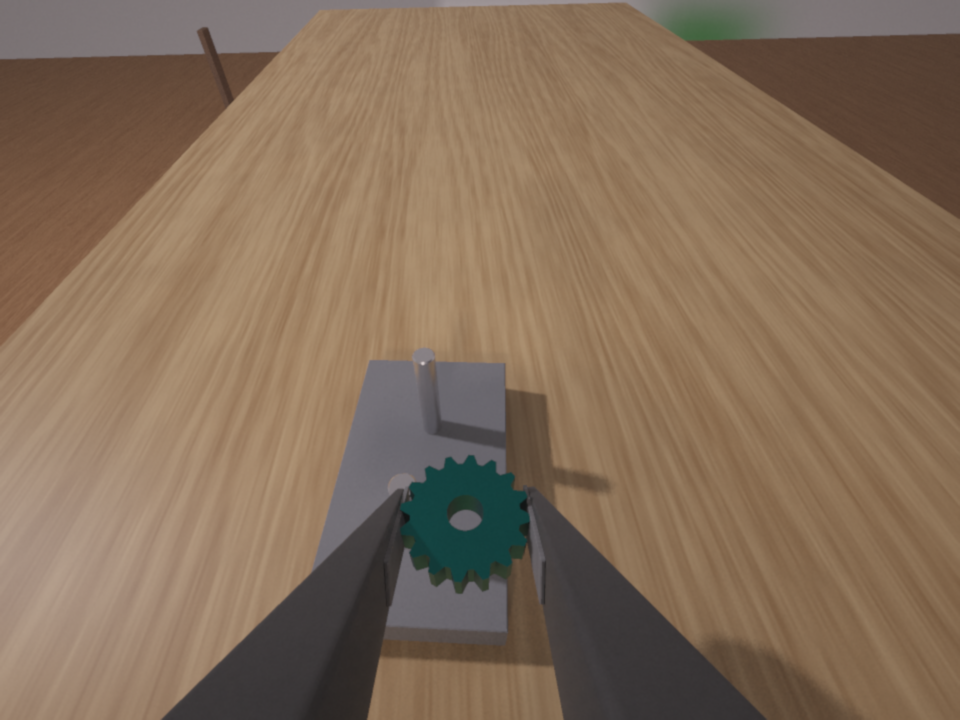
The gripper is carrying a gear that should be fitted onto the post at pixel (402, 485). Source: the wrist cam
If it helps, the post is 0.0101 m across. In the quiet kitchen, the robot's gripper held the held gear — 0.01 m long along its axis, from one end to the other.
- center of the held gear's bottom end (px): [465, 526]
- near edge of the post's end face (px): [403, 497]
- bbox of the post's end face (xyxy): [389, 473, 415, 497]
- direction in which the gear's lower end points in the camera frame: [0.01, 0.68, 0.73]
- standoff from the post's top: 10.4 mm
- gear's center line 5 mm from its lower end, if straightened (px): [465, 519]
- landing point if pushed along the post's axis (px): [466, 540]

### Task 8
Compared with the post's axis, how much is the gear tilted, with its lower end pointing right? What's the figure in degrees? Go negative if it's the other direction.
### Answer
0.0

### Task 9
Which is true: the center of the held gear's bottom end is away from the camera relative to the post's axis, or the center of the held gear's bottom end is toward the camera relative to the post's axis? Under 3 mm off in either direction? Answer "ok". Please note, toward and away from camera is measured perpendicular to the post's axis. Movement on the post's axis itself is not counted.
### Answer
toward

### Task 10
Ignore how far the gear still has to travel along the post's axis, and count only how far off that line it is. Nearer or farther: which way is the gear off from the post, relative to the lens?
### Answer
Nearer
